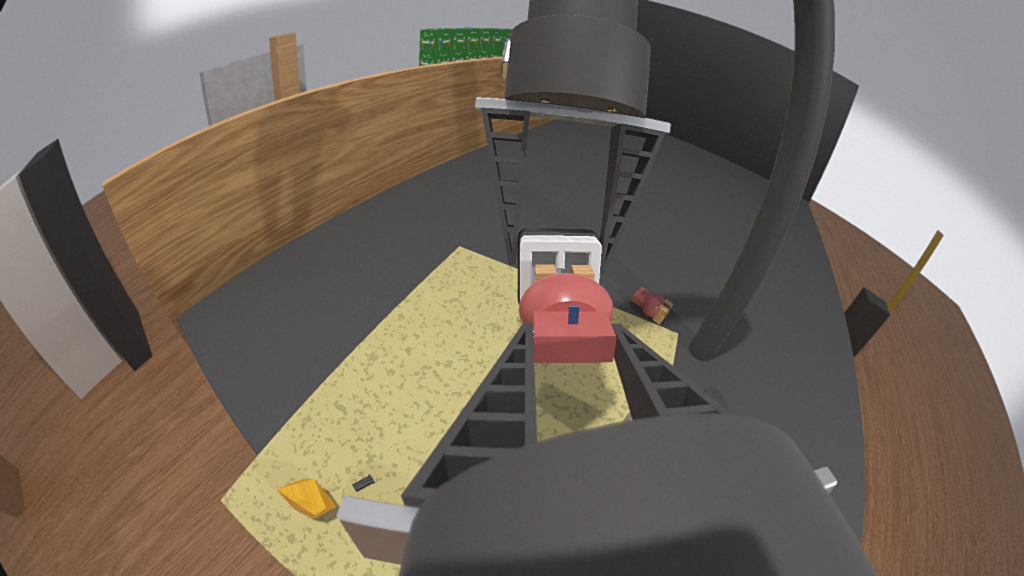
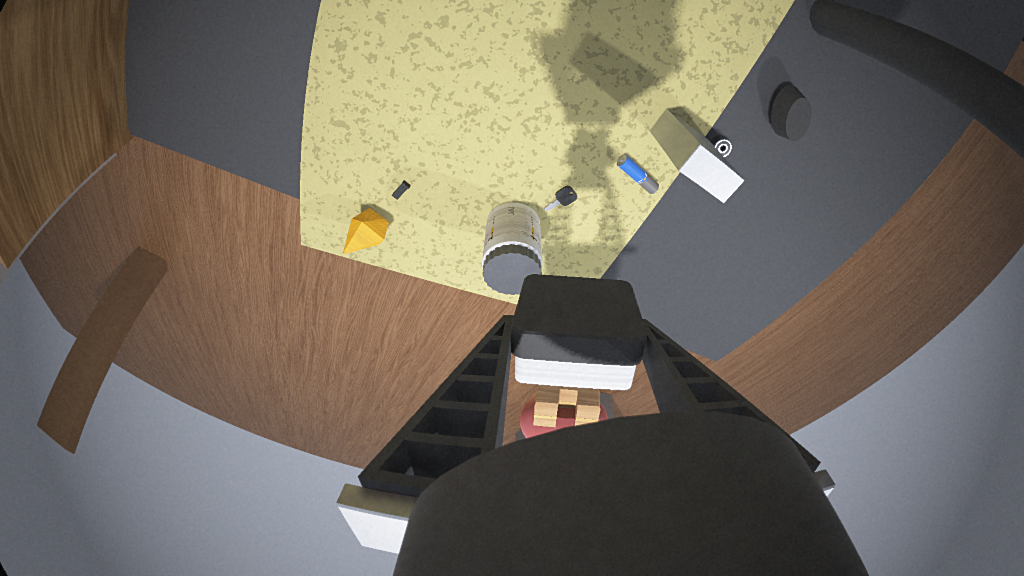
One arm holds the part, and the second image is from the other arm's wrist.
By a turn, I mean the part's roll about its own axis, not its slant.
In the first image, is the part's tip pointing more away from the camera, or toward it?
Away
